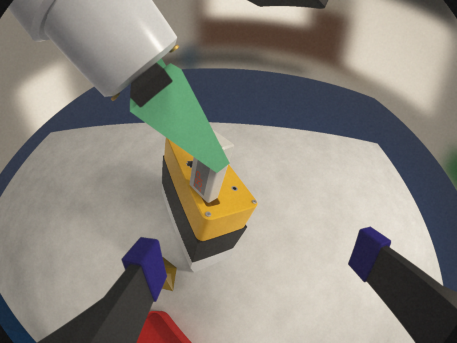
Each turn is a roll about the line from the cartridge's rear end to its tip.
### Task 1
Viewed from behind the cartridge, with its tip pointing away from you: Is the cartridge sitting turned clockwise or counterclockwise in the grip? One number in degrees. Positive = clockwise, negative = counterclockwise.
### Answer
-17.9
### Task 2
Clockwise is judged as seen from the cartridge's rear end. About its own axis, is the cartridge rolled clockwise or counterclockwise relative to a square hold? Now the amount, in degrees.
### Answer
Counterclockwise, 17.9°
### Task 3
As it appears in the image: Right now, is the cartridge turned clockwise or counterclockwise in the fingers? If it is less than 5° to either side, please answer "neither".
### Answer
Counterclockwise
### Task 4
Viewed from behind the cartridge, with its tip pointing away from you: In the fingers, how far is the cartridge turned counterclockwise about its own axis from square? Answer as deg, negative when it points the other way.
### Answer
+17.9
